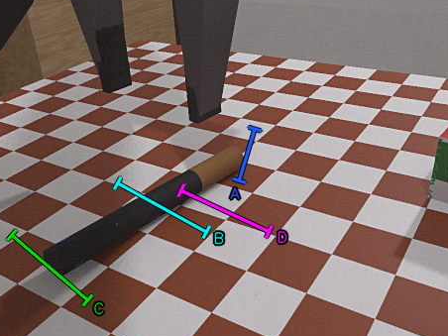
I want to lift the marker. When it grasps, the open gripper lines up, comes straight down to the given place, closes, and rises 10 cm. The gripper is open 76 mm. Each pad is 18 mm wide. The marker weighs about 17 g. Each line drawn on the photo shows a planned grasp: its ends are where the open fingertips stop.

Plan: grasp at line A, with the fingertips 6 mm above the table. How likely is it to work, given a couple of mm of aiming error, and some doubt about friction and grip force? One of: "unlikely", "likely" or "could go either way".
unlikely
